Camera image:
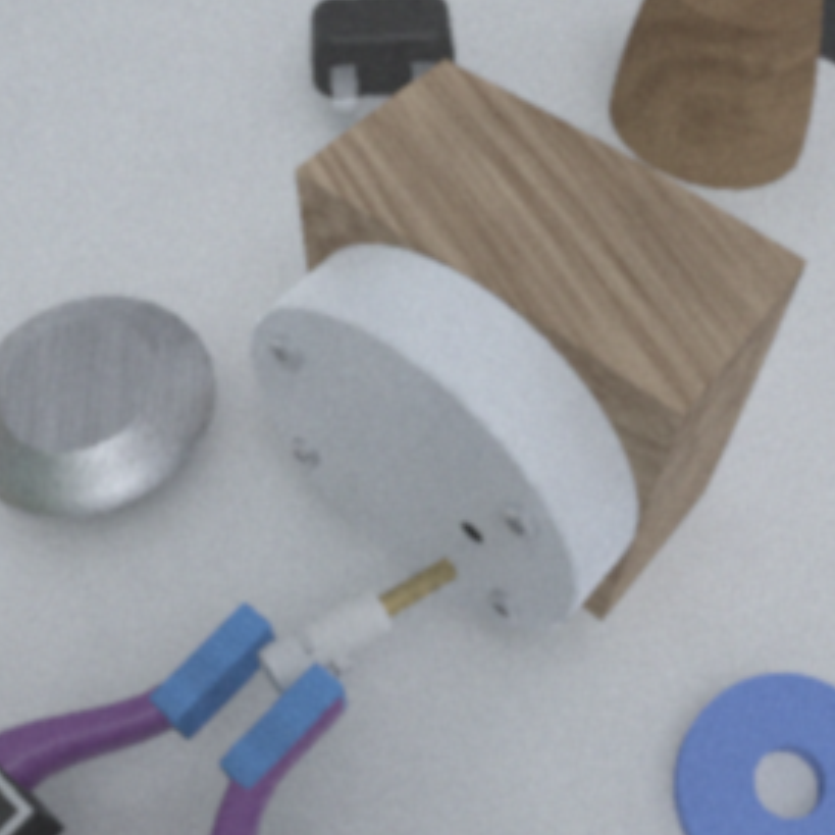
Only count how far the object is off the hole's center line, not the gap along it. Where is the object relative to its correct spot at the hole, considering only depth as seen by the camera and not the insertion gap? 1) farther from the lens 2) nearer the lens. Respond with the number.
1
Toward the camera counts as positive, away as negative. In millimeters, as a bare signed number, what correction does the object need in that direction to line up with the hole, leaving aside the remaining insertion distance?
11
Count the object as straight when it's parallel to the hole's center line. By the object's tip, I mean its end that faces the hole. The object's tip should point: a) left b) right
a
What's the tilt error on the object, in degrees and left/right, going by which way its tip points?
15° right
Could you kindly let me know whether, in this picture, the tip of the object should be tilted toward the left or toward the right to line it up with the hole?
The tip should be tilted toward the left.
